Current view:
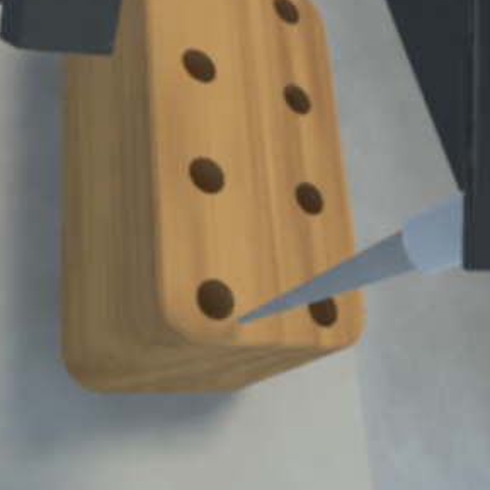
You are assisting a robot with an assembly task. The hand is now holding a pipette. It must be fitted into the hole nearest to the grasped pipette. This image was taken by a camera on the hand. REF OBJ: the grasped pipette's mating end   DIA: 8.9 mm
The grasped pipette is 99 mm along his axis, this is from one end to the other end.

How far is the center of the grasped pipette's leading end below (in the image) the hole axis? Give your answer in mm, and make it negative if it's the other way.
7

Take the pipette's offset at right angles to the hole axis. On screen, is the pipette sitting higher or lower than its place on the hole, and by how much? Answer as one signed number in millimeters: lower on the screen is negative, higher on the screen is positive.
-7 mm

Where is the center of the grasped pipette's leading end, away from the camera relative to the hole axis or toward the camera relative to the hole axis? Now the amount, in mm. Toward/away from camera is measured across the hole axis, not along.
away, 2 mm

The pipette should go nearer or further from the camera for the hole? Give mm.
Nearer, 2 mm.

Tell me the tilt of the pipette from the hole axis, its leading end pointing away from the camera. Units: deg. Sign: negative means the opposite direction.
-7

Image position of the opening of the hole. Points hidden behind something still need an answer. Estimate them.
(215, 299)

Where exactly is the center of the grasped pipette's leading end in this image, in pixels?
(240, 320)

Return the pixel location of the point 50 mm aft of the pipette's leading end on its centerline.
(407, 250)

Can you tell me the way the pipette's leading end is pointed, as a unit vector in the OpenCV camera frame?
[-0.79, 0.34, 0.52]

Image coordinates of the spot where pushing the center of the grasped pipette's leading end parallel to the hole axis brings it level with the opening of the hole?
(236, 322)
